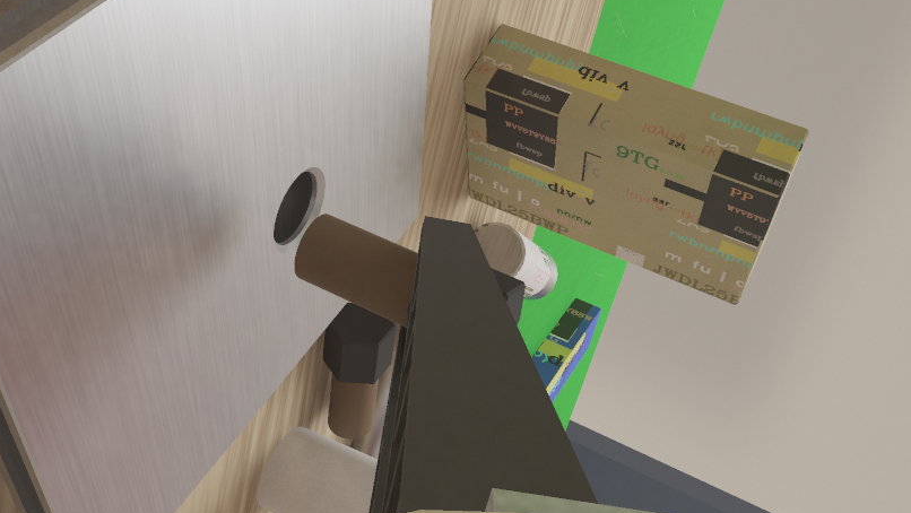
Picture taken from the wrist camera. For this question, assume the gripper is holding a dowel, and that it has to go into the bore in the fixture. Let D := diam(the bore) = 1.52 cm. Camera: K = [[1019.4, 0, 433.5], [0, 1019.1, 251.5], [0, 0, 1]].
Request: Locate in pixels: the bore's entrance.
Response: [300, 210]

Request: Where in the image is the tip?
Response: [314, 246]

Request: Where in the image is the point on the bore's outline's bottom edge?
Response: [284, 246]

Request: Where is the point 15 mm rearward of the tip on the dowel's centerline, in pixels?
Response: [388, 279]

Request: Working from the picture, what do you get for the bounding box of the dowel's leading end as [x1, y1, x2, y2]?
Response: [294, 213, 333, 278]

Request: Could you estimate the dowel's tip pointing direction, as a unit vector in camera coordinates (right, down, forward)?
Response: [-0.87, -0.38, 0.31]

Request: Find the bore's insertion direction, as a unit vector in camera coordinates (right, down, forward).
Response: [-0.88, -0.38, 0.29]

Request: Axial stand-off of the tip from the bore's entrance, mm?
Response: 11.6 mm

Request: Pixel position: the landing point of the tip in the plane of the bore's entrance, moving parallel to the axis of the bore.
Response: [259, 222]

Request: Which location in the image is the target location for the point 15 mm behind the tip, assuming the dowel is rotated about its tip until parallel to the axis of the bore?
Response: [388, 279]

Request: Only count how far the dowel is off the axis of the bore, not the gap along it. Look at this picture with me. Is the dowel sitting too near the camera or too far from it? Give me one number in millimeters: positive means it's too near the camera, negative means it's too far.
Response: +13.7 mm

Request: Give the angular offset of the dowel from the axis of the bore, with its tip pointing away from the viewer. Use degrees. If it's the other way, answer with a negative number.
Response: 1

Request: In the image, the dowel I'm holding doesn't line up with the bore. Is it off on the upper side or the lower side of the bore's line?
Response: lower

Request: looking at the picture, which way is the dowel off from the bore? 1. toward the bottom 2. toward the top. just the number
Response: 1

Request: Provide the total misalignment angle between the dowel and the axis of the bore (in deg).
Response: 1°
